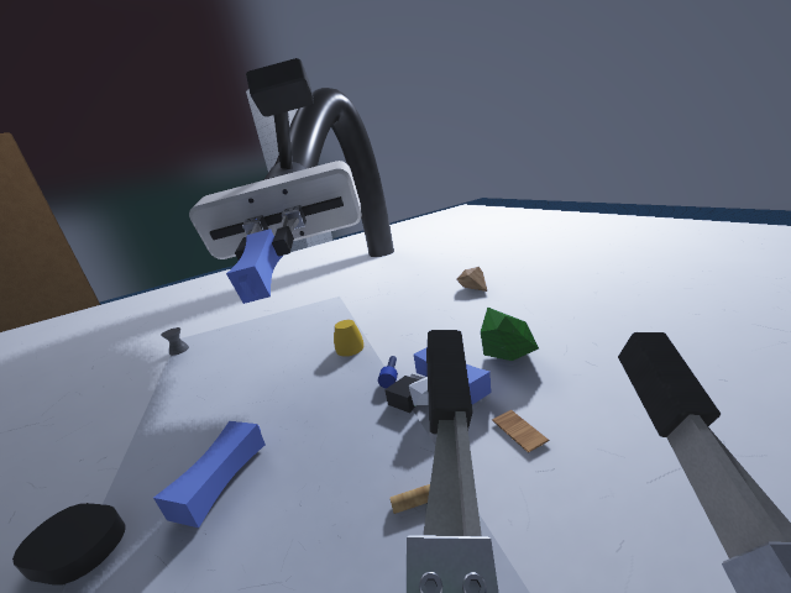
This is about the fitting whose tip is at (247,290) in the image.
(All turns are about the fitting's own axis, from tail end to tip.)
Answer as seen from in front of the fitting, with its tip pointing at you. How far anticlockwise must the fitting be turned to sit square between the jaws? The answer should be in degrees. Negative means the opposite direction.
0

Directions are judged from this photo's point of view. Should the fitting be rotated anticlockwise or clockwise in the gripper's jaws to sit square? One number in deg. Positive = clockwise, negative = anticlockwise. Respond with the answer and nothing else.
0

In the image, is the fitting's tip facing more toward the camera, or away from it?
Toward
